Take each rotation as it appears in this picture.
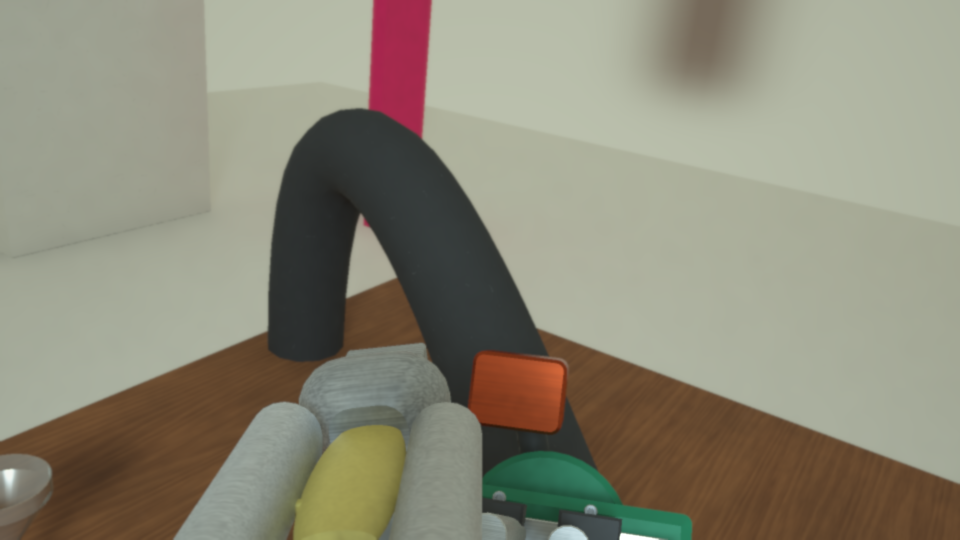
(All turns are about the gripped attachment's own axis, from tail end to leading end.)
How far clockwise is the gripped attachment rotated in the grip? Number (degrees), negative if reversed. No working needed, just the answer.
-6

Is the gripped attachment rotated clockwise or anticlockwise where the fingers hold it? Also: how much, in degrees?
anticlockwise, 6 deg
